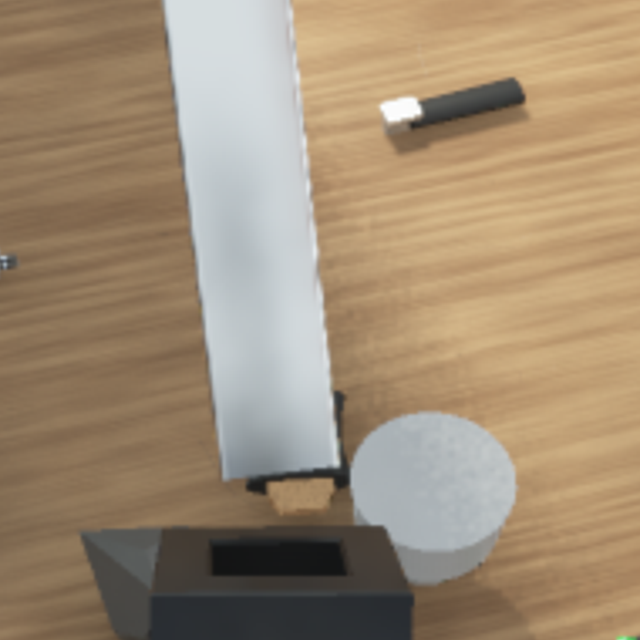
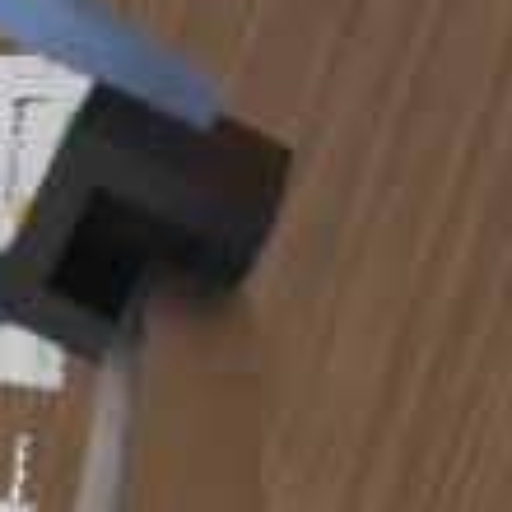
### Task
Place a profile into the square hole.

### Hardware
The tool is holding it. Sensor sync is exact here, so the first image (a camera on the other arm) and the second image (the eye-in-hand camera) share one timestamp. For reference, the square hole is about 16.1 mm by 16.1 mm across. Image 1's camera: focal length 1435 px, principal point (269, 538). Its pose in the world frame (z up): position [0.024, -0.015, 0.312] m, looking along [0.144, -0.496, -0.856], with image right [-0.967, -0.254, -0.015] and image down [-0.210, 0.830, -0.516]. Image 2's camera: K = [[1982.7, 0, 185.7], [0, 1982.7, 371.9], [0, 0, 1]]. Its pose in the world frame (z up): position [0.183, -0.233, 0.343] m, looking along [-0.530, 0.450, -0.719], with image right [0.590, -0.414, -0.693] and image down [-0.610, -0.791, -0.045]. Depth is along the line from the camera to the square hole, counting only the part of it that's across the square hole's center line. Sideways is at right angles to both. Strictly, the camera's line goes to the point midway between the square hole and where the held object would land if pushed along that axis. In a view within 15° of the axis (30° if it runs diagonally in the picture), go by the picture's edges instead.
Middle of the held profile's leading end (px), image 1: (277, 463)
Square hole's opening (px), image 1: (277, 556)
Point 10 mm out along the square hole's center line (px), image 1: (277, 476)
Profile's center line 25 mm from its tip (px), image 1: (254, 265)
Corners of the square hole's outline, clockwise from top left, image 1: (212, 539), (338, 538), (348, 574), (211, 575)
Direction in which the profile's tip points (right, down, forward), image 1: [0.11, 0.97, 0.20]
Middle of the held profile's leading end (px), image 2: (180, 328)
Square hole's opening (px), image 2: (125, 267)
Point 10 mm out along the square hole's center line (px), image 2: (113, 294)
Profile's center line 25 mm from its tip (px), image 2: (175, 394)
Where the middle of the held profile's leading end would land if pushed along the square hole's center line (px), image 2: (189, 301)
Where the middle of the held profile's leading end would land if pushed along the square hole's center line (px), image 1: (277, 535)
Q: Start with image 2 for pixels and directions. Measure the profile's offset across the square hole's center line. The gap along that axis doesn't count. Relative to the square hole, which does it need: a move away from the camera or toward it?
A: toward
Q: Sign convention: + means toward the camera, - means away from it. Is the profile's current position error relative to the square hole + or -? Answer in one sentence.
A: The error is -.
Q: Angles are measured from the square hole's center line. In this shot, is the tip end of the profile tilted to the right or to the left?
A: It's tilted to the left.
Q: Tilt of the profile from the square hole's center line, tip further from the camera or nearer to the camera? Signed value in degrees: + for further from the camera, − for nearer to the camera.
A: 6
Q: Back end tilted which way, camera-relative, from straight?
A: Toward the camera.
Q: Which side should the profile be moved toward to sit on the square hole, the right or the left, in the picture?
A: left
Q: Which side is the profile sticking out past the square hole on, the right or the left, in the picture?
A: right
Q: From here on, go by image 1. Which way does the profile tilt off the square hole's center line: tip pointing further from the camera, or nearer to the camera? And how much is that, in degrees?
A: 3° nearer
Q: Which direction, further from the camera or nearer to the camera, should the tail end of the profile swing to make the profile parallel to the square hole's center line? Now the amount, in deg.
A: 3° nearer
